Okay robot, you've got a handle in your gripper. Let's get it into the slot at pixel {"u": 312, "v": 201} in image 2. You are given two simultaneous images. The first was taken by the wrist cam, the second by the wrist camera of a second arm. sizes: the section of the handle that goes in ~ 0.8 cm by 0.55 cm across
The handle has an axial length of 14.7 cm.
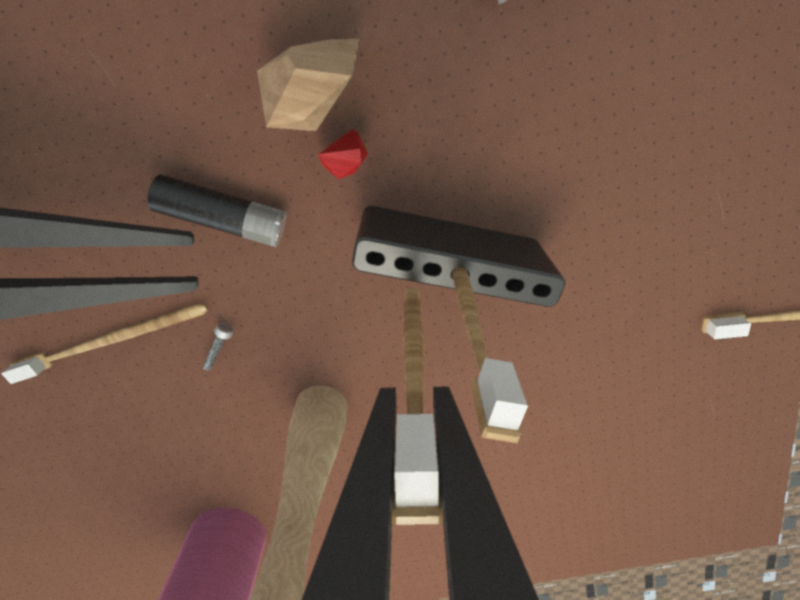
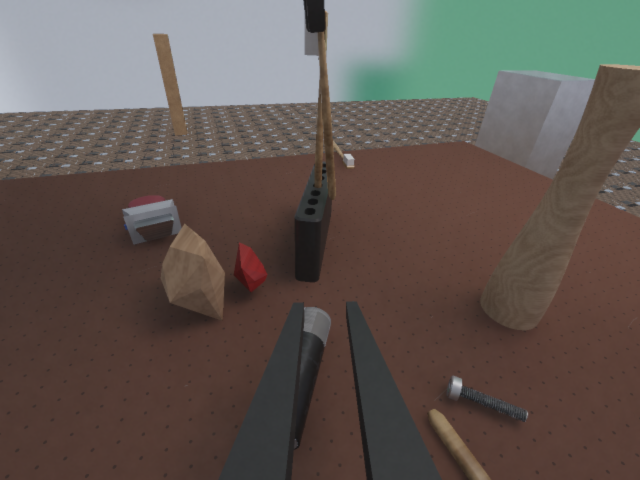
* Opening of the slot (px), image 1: (403, 264)
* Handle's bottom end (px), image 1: (412, 291)
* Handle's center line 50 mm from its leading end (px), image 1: (413, 332)
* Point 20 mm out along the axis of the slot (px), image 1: (403, 281)
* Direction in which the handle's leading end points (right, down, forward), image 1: [0.00, -0.34, 0.94]
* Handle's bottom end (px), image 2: (332, 198)
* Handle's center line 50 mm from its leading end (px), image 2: (327, 129)
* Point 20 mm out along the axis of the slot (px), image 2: (313, 175)
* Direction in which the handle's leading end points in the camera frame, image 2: [0.09, 0.81, 0.58]
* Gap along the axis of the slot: 0.04 cm
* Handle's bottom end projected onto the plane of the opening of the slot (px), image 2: (332, 198)
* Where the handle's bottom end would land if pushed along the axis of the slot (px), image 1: (412, 290)

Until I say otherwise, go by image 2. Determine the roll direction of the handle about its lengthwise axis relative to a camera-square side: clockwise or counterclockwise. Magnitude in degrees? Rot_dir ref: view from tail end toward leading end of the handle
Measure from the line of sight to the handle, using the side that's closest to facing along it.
Can't tell exactly from this view: probably between 22° clockwise and 21° counterclockwise. A closer look or another angle would help.

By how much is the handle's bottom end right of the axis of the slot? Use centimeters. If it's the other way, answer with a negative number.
1.42

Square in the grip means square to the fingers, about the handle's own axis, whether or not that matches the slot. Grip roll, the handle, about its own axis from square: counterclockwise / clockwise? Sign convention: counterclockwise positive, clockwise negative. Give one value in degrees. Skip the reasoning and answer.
0

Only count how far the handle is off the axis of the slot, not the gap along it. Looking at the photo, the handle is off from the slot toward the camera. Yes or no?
No

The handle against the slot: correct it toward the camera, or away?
toward the camera

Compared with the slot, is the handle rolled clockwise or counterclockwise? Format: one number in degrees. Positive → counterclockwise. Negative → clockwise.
13

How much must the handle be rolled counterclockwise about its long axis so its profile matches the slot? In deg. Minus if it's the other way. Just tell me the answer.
-13

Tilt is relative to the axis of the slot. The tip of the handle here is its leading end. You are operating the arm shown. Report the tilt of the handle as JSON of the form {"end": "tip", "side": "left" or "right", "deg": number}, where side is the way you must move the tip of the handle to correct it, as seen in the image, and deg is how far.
{"end": "tip", "side": "left", "deg": 7}

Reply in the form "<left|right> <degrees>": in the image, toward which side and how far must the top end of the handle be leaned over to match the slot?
right 7

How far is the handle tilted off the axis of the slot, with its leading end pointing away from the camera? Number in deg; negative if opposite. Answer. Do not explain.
1

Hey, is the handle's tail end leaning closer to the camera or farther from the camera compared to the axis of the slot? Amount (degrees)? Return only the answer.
Closer, 1°

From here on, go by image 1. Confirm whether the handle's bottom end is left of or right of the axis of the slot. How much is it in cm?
Right, 0.39 cm

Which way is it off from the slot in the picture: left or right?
Right
